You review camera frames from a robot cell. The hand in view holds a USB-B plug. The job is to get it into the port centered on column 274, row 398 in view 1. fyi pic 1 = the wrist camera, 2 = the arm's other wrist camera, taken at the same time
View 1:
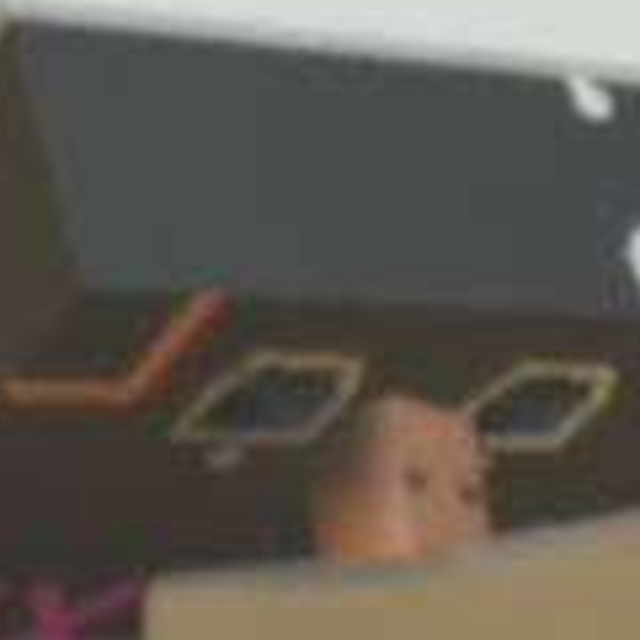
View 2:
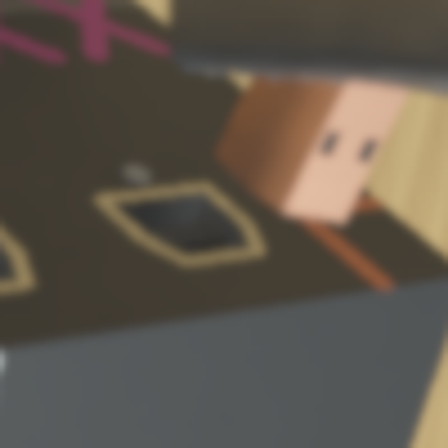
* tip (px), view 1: (396,436)
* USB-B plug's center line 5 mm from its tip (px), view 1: (405,508)
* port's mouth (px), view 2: (187,224)
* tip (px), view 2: (283,192)
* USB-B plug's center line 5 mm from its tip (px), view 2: (314,129)
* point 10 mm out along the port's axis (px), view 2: (223,102)
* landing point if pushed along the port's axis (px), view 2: (252,294)
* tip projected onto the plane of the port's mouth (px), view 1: (358,318)

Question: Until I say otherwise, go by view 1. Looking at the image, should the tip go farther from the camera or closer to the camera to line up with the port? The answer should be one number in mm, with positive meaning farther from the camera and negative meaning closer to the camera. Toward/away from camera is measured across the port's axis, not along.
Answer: 7

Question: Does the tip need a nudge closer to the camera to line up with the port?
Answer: no

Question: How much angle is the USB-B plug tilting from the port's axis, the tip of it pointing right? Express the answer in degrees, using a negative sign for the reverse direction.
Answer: 9

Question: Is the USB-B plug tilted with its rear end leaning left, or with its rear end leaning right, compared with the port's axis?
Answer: left

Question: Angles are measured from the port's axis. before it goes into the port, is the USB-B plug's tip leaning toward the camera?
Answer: no

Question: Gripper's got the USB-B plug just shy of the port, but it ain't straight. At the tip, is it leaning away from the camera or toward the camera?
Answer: Away
